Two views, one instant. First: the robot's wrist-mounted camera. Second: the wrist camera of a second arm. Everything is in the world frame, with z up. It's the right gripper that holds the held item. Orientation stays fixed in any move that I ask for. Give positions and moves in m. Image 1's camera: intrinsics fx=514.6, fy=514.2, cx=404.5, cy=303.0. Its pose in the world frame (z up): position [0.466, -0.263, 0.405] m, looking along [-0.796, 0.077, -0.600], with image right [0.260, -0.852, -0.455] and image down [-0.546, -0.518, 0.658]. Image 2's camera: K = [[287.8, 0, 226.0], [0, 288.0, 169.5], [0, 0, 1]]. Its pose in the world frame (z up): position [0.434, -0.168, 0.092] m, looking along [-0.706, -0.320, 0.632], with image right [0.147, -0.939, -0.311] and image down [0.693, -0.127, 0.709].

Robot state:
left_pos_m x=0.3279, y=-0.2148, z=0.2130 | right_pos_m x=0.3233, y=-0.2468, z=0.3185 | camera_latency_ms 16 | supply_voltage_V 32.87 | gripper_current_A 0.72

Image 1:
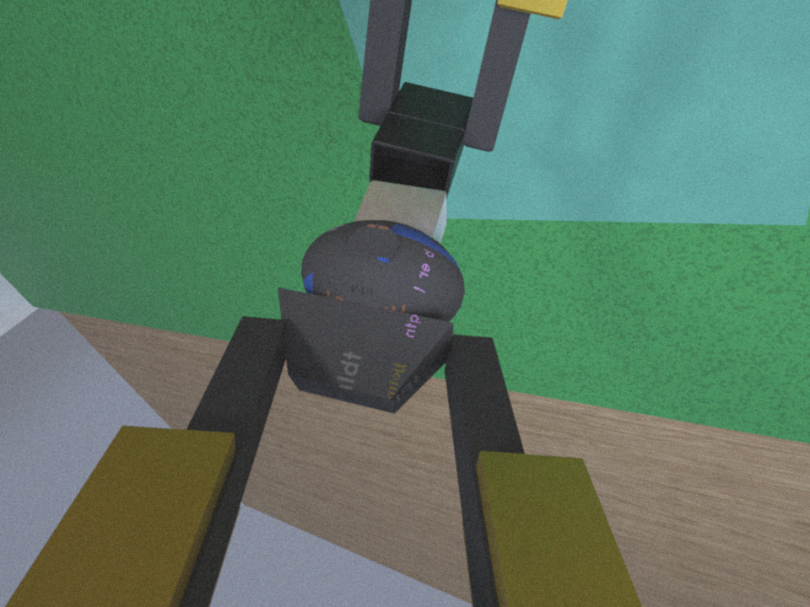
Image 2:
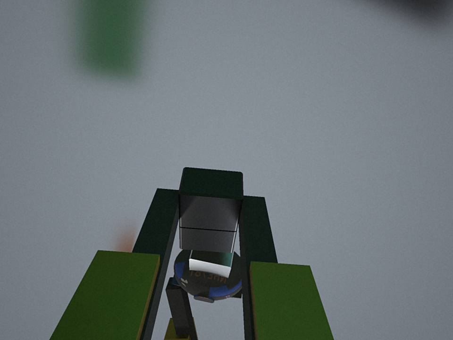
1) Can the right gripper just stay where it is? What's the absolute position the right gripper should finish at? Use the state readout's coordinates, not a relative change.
x=0.3233, y=-0.2468, z=0.3185
